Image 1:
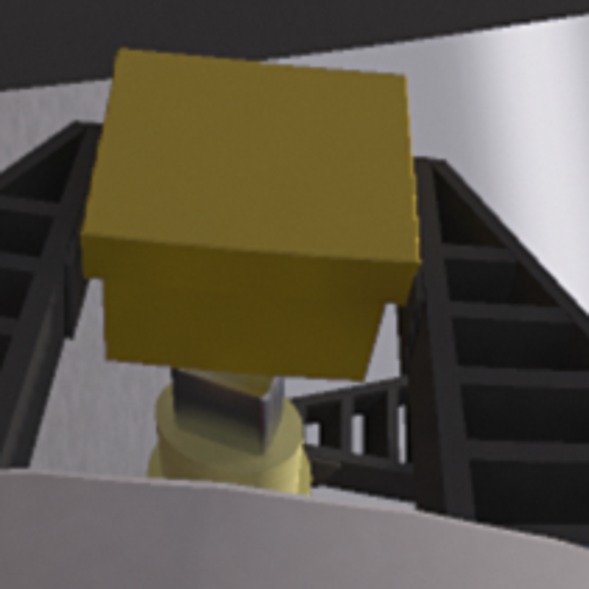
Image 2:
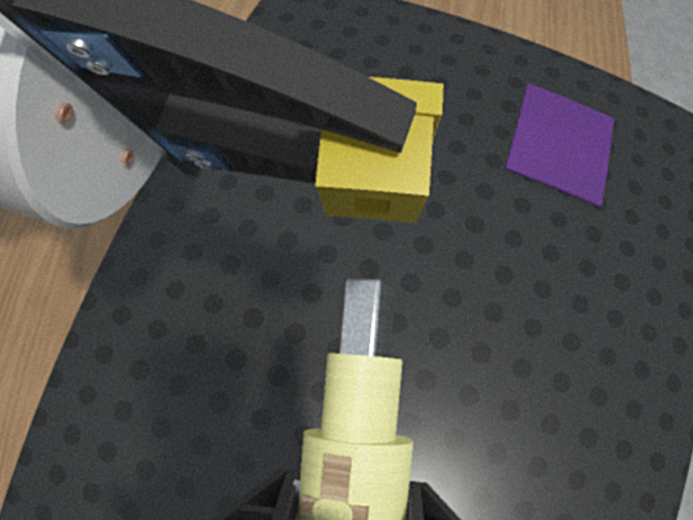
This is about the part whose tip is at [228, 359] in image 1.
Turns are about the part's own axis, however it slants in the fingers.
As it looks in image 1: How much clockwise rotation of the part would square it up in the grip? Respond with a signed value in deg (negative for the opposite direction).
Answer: -18
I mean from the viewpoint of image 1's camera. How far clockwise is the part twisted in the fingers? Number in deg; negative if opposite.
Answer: 18
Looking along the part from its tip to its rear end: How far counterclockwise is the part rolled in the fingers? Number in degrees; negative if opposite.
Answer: -18
